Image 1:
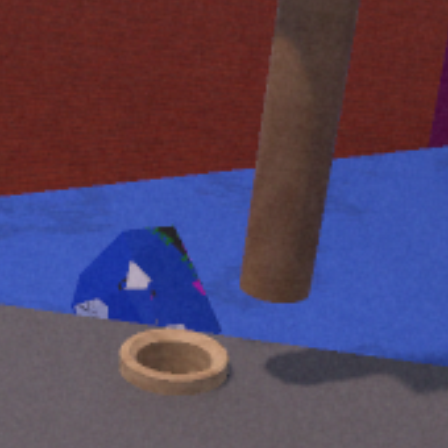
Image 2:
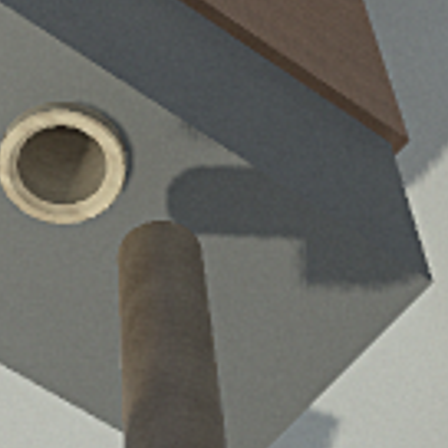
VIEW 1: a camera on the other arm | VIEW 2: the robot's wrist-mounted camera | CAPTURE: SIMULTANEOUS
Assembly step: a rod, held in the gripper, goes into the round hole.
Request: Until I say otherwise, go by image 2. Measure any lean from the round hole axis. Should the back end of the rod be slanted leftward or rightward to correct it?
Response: It should be slanted leftward.

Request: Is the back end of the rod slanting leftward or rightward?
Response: It slants rightward.

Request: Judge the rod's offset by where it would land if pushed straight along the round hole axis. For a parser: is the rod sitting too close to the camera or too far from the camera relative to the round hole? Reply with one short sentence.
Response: It is too far from the camera.

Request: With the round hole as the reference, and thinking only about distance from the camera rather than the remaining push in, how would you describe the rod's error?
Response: Further from the camera than the target
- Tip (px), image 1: (274, 288)
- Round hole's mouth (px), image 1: (174, 352)
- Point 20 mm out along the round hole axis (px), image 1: (183, 234)
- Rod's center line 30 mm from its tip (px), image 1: (304, 94)
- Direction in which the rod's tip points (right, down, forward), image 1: [-0.10, 0.82, 0.56]
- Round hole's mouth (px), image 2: (61, 169)
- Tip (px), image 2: (160, 256)
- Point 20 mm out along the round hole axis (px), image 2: (52, 247)
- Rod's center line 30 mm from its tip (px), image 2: (171, 400)
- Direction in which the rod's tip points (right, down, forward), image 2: [0.00, -0.53, 0.85]
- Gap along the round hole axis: 12 mm
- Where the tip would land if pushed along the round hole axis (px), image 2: (159, 210)
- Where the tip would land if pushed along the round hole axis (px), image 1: (266, 357)
